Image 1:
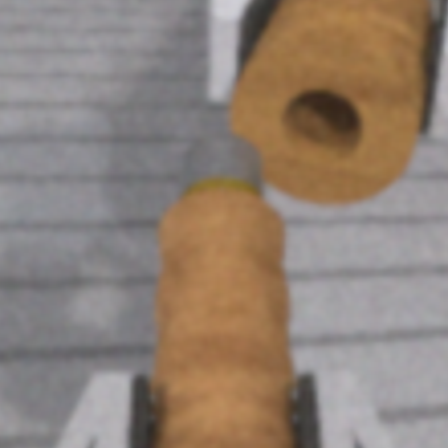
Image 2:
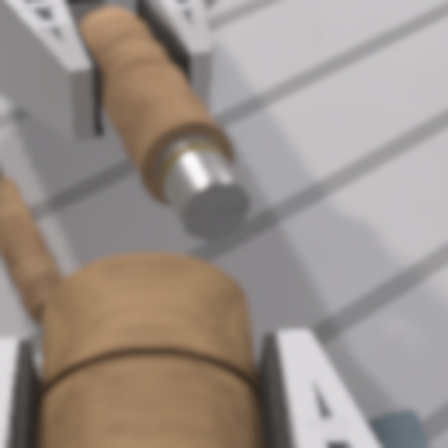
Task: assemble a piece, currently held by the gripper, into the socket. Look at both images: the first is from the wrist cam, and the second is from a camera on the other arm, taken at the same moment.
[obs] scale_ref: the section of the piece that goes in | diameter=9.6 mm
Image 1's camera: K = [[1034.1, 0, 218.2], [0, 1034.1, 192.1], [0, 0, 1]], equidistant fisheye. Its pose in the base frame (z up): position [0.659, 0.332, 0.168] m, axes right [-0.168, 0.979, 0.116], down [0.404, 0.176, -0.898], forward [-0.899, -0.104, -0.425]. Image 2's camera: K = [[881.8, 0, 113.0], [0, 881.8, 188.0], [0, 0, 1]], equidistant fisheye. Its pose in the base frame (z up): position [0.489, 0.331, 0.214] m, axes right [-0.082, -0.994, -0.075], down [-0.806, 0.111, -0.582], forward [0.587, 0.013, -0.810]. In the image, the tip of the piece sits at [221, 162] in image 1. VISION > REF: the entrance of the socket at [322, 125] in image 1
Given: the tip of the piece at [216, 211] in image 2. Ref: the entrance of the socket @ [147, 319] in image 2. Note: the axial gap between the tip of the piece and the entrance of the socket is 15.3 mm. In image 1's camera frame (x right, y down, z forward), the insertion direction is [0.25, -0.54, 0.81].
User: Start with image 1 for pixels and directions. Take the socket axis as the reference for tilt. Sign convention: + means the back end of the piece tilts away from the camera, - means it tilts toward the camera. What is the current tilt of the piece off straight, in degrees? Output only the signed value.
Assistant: +6
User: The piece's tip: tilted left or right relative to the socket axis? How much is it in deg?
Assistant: Left, 17 degrees
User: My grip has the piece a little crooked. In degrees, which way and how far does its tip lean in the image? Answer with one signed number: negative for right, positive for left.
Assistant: 17°
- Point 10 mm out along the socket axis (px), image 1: [307, 166]
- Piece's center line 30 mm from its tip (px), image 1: [223, 376]
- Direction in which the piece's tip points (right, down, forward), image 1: [-0.01, -0.70, 0.72]
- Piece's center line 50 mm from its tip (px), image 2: [116, 51]
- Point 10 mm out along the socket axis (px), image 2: [145, 255]
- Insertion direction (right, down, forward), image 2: [0.00, 0.70, -0.71]
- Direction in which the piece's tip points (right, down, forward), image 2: [0.25, 0.54, -0.81]
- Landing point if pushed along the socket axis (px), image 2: [227, 306]
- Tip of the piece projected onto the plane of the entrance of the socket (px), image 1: [251, 100]
